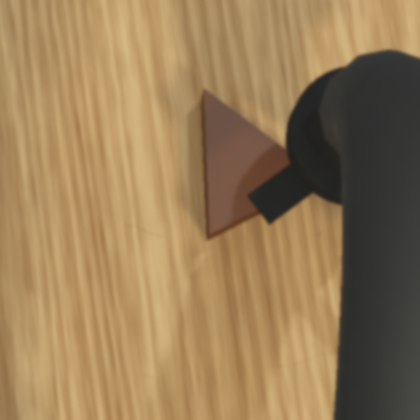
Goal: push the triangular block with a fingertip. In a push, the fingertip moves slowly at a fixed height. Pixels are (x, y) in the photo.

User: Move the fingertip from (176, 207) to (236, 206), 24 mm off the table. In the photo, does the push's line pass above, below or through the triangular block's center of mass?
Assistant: Below it

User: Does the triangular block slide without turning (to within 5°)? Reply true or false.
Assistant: false
